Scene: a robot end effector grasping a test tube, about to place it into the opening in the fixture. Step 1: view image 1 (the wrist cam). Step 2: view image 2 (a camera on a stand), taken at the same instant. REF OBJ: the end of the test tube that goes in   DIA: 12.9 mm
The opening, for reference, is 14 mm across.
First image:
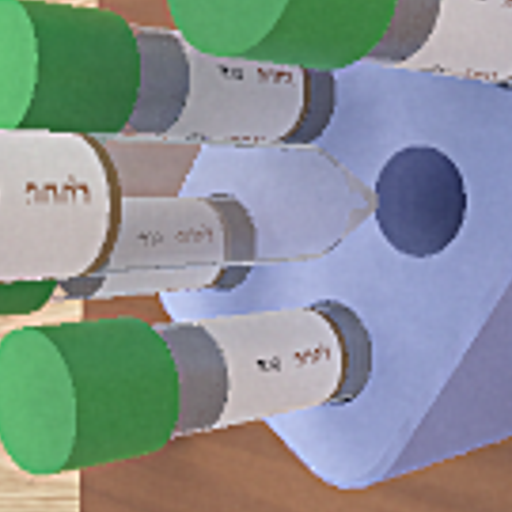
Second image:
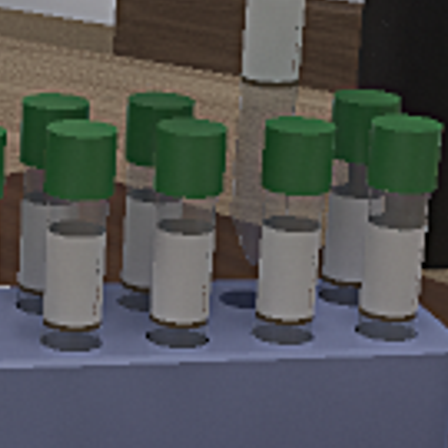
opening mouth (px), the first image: (418, 201)
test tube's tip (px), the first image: (367, 201)
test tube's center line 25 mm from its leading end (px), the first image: (219, 203)
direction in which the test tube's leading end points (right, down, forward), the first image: [0.59, 0.00, 0.81]
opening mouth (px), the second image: (248, 299)
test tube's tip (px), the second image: (254, 262)
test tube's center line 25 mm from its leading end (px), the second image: (262, 160)
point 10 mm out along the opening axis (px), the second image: (251, 259)
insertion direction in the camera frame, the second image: [-0.03, 0.95, 0.32]
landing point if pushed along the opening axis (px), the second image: (251, 300)
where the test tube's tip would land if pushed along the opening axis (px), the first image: (413, 201)
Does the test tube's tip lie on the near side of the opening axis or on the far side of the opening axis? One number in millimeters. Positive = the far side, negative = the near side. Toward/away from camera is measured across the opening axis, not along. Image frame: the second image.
-0.5
